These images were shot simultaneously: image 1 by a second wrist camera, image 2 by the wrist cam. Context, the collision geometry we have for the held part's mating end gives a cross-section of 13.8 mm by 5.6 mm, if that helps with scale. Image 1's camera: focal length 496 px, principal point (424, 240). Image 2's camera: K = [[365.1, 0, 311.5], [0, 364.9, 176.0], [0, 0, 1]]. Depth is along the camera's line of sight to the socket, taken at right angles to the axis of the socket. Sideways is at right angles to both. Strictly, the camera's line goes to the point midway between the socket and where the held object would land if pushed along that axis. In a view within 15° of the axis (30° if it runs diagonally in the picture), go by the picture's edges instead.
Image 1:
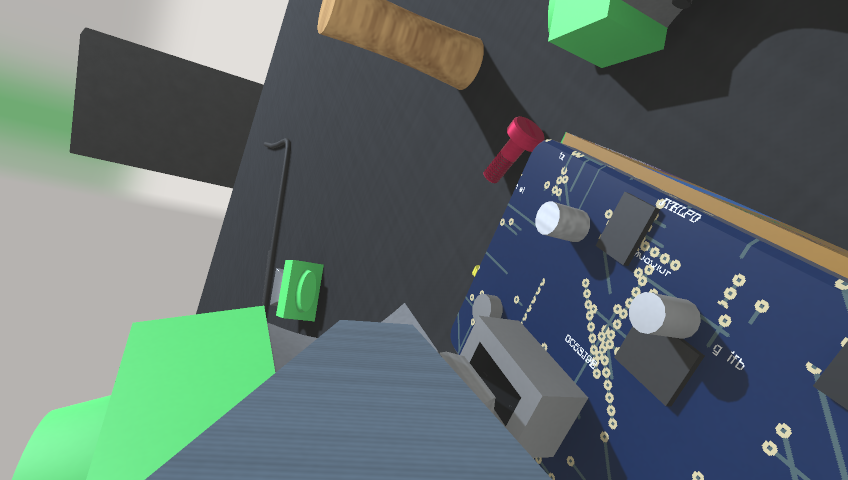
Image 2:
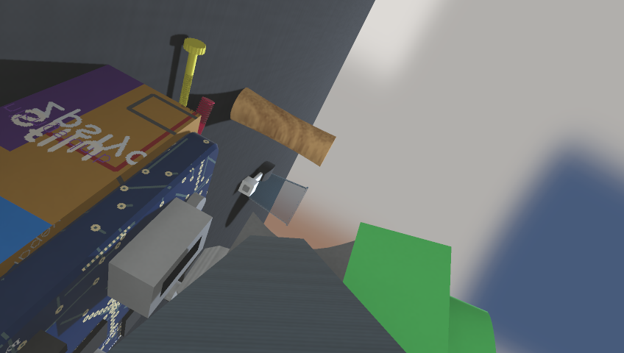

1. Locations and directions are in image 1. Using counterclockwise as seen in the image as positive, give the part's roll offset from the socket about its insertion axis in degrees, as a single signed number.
5

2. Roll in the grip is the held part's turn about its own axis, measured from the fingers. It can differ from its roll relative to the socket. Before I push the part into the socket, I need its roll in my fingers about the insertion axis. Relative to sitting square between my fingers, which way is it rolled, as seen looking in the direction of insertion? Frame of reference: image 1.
Counterclockwise

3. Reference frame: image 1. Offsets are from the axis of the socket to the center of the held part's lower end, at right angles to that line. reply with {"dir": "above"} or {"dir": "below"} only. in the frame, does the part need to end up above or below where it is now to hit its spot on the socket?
{"dir": "above"}

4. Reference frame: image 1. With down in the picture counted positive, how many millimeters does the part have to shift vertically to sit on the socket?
-0.9 mm

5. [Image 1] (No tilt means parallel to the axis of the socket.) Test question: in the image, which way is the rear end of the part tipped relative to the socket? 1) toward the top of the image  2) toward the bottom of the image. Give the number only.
2

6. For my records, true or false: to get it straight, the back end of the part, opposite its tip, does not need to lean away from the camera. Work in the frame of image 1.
True

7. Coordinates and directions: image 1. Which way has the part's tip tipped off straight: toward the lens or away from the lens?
Toward the lens, by 12°.

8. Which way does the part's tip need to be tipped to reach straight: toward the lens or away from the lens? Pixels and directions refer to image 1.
Away from the lens, by 12°.
